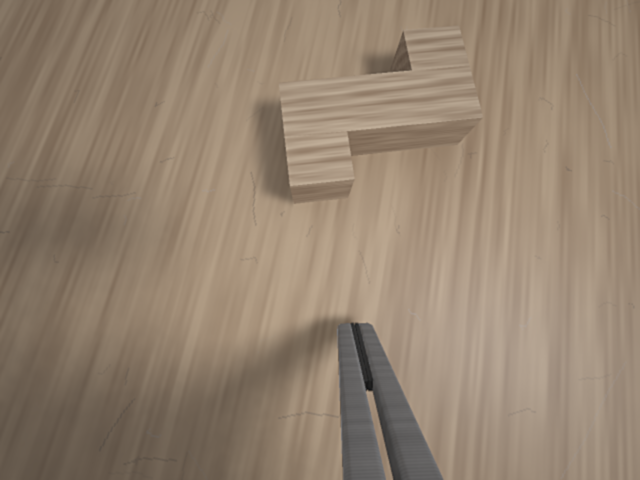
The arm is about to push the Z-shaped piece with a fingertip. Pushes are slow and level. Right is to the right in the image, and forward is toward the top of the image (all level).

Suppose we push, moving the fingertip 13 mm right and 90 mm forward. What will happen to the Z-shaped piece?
It slides along with almost no turn.

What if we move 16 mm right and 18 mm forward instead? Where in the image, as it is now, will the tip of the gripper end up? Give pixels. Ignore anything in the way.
(392, 281)

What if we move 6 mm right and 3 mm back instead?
(370, 334)
